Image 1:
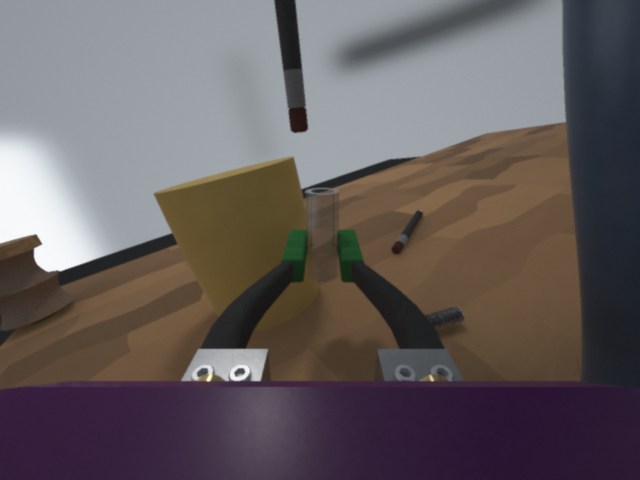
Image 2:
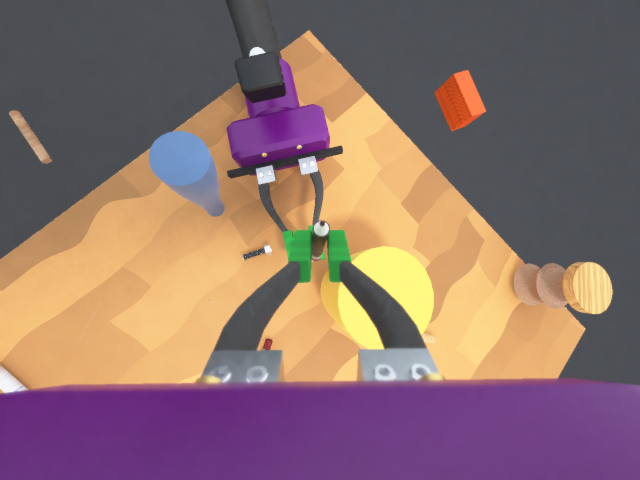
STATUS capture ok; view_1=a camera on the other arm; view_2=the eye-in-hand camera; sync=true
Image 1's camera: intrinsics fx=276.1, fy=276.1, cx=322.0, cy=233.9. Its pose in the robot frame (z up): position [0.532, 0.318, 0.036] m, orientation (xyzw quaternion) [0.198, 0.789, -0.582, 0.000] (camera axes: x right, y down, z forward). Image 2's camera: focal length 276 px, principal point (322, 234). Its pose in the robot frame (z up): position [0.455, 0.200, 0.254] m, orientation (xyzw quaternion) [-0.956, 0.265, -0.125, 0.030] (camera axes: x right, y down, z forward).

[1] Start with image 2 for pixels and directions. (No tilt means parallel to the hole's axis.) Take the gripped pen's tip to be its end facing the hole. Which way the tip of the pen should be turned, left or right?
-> It should be turned to the right.

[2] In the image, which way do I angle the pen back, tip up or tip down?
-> Tip up

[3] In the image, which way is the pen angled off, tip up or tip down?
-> Tip down
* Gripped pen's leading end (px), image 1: (299, 131)
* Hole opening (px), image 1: (322, 191)
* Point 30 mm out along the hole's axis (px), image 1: (322, 125)
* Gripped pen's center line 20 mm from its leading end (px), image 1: (294, 82)
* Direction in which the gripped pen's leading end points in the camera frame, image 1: [0.08, 0.89, 0.45]
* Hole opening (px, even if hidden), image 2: (304, 256)
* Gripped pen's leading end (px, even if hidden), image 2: (315, 256)
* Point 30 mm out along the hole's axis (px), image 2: (301, 256)
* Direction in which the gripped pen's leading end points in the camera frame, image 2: [-0.05, 0.22, 0.97]
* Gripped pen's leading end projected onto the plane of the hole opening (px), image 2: (316, 256)
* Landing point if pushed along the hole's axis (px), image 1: (301, 190)

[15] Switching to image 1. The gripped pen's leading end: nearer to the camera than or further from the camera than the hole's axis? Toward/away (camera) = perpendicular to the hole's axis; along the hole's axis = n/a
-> Further

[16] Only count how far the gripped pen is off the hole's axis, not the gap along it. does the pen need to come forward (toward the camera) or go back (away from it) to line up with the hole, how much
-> forward, 3 mm

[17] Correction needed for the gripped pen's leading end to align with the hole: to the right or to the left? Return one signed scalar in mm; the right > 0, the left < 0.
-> +10

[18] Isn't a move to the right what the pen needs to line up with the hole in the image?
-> Yes
